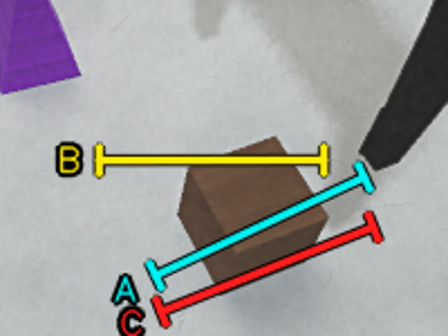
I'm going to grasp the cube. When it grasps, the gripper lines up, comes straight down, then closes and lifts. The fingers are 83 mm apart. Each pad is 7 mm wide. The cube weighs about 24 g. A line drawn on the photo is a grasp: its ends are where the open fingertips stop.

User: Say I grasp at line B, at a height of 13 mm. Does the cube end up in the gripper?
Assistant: No.
